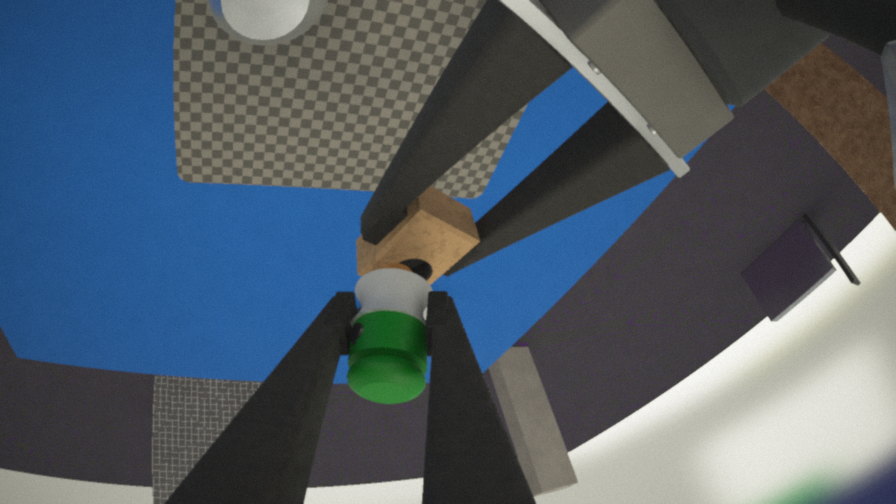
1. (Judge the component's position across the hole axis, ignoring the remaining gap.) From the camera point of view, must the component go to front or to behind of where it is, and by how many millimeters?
To behind, 7 mm
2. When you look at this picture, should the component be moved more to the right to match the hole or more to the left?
right
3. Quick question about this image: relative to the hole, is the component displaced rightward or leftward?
It's displaced leftward.
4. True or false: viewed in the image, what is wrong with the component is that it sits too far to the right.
False
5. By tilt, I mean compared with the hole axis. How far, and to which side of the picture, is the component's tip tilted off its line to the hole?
9° to the right
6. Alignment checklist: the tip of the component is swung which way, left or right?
right
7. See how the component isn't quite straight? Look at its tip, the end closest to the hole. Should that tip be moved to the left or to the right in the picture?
Left
